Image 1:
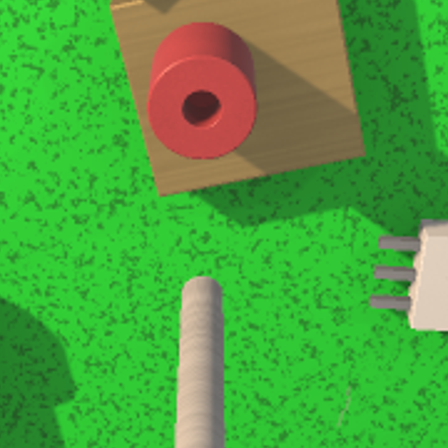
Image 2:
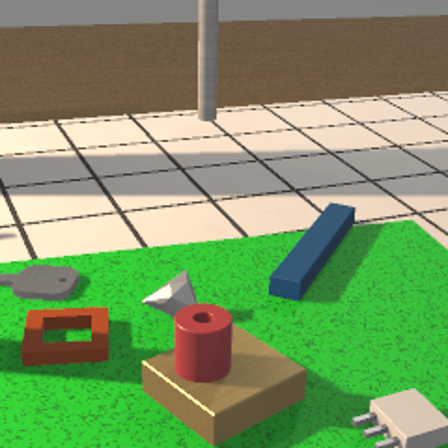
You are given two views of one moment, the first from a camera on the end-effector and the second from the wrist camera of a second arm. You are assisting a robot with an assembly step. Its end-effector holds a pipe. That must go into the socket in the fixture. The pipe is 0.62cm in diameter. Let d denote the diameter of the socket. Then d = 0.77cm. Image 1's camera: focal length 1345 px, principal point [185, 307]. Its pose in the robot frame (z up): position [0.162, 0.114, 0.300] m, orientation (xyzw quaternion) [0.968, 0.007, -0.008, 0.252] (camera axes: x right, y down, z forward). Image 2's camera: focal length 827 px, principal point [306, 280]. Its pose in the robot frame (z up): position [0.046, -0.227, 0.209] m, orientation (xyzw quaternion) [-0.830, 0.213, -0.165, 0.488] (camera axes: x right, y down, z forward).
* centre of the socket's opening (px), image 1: [202, 109]
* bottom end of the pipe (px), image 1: [202, 294]
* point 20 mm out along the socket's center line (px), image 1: [201, 148]
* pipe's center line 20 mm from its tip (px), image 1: [201, 364]
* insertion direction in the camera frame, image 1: [0.02, -0.49, 0.87]
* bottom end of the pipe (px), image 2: [207, 118]
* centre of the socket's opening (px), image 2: [203, 317]
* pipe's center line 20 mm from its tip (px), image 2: [207, 58]
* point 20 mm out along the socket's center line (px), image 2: [203, 270]
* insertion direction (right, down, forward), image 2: [-0.07, 0.88, 0.47]
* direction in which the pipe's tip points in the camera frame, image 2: [-0.07, 0.88, 0.47]
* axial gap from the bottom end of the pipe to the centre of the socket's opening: 77 mm
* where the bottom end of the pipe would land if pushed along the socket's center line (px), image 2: [204, 316]
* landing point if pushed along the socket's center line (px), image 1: [205, 108]
